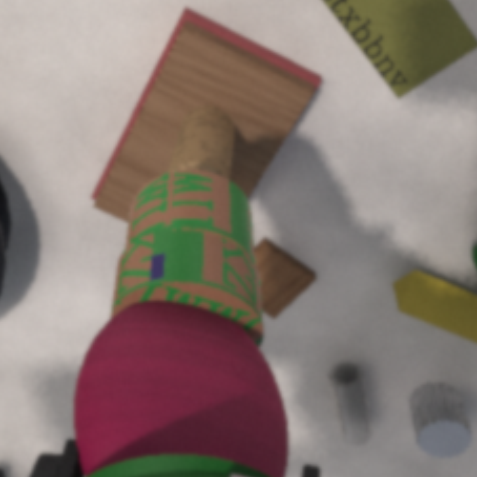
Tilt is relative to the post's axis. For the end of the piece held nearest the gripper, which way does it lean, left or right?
right

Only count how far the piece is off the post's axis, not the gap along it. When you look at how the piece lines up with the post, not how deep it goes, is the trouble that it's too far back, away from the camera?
No

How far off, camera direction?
12.8 mm too close to the camera.

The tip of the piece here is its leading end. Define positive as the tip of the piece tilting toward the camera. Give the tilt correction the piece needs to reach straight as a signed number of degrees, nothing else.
-9.0

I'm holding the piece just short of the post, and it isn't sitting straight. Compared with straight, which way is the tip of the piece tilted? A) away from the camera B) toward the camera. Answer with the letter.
B
